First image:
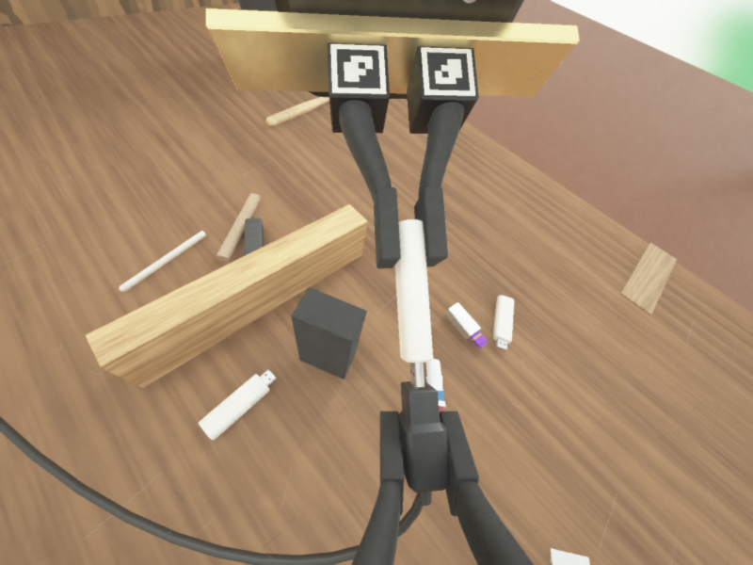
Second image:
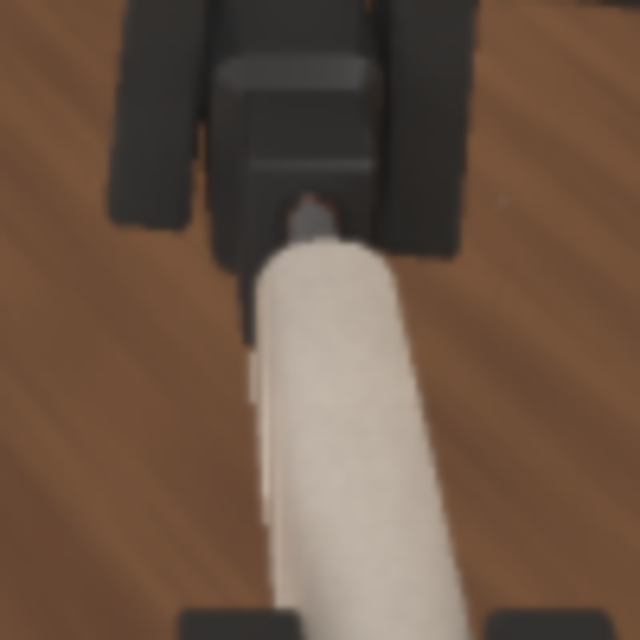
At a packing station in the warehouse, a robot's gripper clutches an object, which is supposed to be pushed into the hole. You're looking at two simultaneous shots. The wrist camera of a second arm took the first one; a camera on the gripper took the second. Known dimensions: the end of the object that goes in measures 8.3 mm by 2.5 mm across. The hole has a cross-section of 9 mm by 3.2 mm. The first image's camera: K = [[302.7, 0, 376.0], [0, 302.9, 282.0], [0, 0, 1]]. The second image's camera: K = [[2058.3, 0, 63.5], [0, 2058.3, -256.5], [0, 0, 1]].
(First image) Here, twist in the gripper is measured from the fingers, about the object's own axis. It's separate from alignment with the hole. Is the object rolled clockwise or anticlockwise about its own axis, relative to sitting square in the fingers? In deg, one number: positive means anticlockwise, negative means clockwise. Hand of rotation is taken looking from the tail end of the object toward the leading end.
0
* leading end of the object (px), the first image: [417, 384]
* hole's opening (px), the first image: [417, 385]
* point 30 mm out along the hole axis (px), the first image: [410, 278]
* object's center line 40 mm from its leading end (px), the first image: [408, 244]
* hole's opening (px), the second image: [309, 259]
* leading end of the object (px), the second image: [309, 260]
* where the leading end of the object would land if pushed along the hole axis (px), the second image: [309, 259]
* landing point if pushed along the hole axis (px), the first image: [417, 385]
